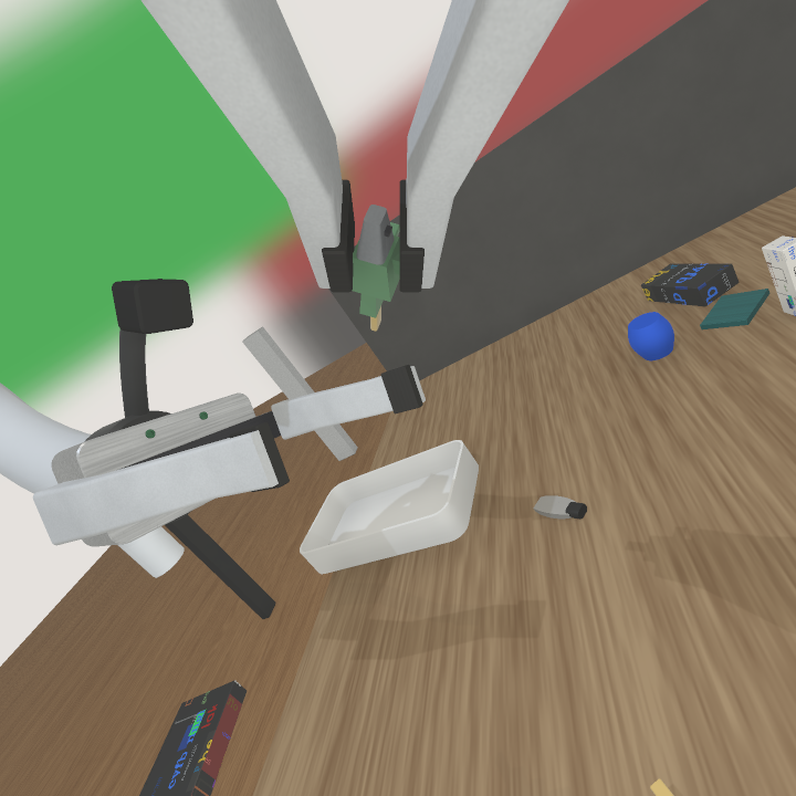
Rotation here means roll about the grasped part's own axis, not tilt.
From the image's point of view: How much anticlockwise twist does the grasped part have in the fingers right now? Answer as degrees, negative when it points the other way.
-18

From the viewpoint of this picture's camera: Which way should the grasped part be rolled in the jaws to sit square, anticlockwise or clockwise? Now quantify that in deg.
18 deg anticlockwise
